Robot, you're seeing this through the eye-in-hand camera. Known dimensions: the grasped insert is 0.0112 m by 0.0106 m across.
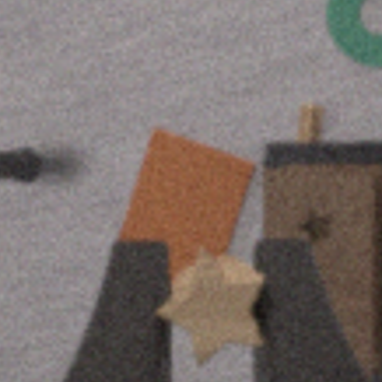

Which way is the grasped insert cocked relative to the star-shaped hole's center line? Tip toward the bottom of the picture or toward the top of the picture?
down

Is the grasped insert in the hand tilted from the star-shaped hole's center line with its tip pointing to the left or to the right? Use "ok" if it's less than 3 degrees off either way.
left

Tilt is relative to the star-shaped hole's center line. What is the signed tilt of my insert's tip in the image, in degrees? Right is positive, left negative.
-20.7°

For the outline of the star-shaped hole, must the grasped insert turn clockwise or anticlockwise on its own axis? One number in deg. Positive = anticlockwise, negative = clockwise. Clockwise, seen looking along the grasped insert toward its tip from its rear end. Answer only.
-2.4

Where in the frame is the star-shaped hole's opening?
(316, 227)

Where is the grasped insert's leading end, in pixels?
(209, 273)

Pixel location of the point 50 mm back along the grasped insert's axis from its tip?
(212, 291)

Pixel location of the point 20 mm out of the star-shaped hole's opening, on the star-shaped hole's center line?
(299, 234)

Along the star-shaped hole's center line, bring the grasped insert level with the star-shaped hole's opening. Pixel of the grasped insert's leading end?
(316, 227)

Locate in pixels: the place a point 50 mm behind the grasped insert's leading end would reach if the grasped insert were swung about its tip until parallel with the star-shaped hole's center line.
(82, 321)
